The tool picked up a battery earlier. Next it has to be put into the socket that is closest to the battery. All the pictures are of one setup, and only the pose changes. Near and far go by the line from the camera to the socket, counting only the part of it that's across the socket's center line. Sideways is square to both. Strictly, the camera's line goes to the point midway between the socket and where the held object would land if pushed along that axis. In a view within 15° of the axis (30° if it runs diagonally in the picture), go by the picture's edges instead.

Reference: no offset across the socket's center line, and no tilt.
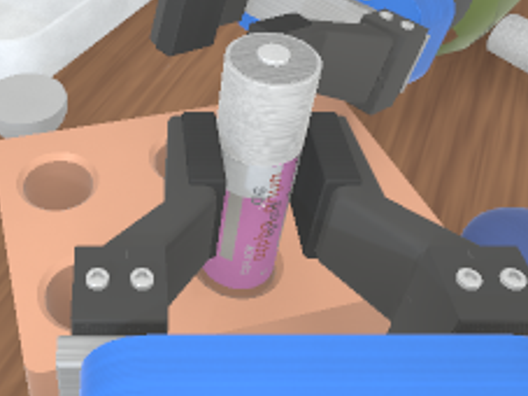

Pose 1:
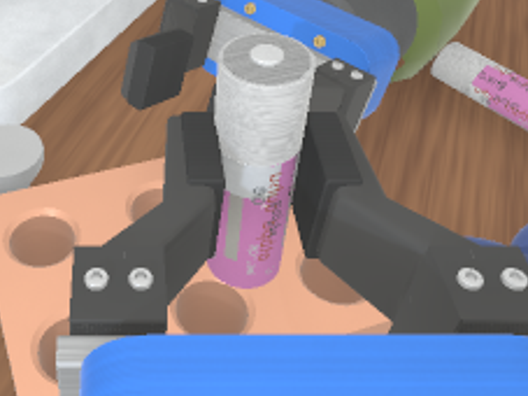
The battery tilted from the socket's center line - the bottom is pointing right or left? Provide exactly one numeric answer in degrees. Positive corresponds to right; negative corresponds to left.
3

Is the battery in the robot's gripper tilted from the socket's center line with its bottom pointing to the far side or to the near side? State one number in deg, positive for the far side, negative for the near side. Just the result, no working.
1
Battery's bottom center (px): (242, 259)

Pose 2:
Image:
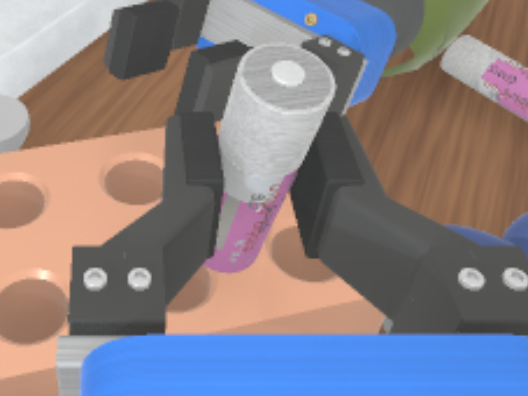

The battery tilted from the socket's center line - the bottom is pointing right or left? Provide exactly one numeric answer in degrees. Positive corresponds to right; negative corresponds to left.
-6

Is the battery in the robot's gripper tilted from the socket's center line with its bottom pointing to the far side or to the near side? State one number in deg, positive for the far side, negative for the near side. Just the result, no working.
10
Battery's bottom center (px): (223, 241)

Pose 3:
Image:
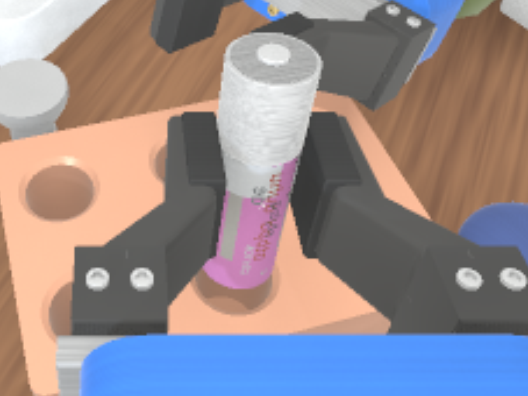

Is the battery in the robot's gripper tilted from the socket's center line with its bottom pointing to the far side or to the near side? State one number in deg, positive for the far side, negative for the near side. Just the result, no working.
-8
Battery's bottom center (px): (236, 259)

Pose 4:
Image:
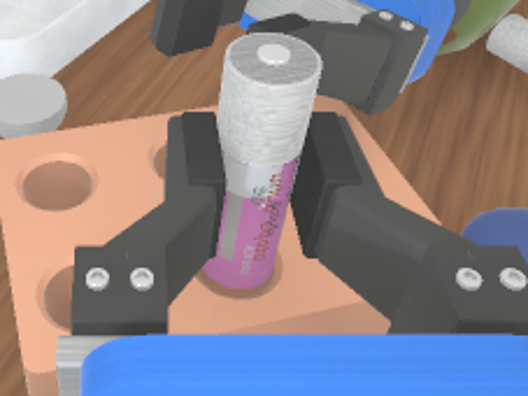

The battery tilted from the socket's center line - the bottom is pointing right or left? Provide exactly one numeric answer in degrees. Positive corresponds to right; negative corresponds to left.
0

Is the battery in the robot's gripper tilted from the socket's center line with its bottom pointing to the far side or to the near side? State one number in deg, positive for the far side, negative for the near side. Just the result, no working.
0
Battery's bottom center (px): (236, 259)

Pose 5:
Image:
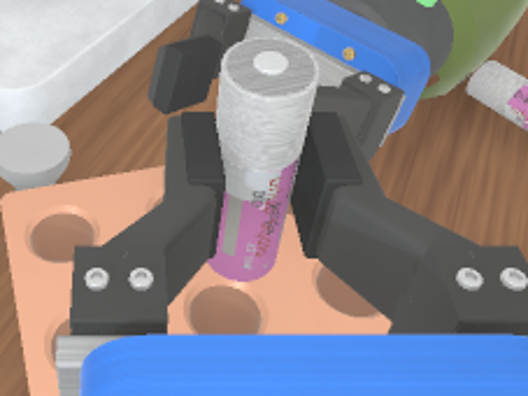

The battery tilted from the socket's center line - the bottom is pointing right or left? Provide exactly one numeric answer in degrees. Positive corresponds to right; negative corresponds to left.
0

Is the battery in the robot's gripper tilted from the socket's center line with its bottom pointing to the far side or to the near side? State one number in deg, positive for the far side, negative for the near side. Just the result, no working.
6
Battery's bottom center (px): (239, 251)

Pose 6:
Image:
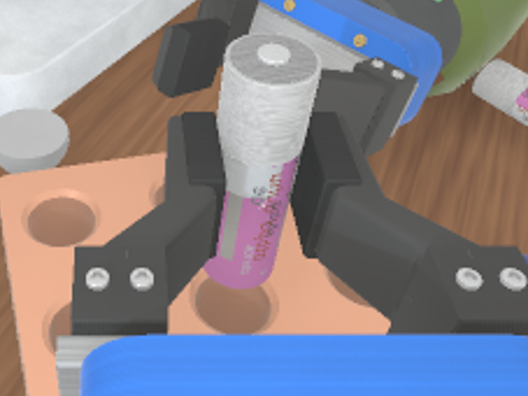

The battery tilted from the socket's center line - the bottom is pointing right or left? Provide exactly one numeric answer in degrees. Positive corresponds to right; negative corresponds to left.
1

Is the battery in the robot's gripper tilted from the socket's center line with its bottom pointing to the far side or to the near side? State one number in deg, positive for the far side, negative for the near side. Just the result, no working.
2
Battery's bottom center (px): (236, 259)

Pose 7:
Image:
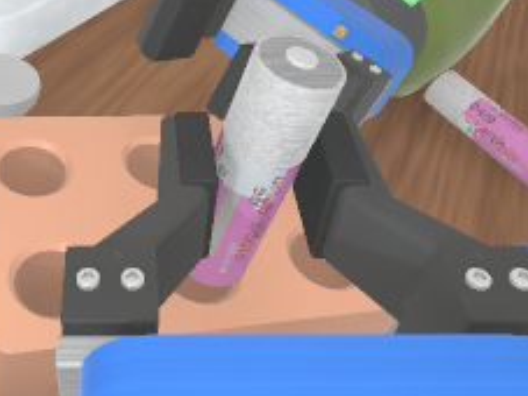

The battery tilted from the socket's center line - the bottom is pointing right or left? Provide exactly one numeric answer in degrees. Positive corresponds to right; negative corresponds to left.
0

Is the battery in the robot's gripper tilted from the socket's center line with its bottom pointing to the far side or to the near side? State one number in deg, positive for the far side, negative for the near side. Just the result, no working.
0
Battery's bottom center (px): (210, 256)
